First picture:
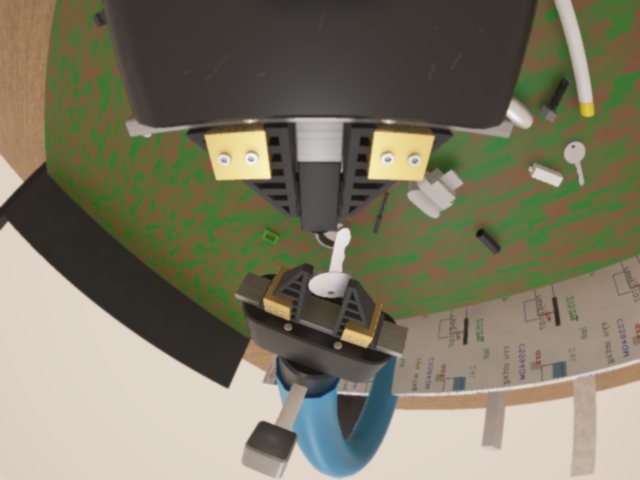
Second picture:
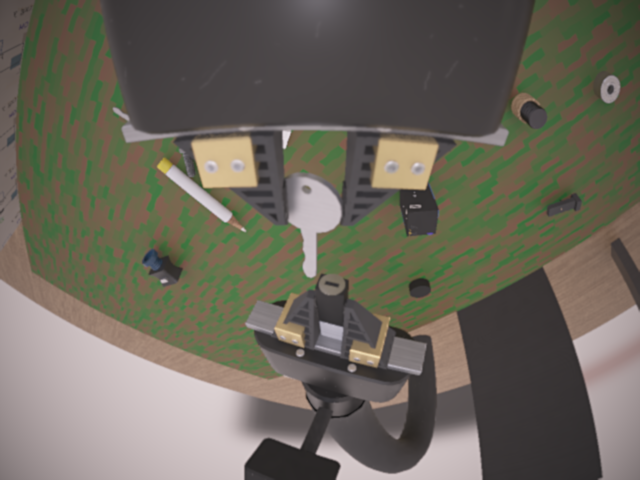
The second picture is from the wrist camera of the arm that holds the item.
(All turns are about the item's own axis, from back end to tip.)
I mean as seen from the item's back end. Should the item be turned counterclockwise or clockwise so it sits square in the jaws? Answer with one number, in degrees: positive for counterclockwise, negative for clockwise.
20
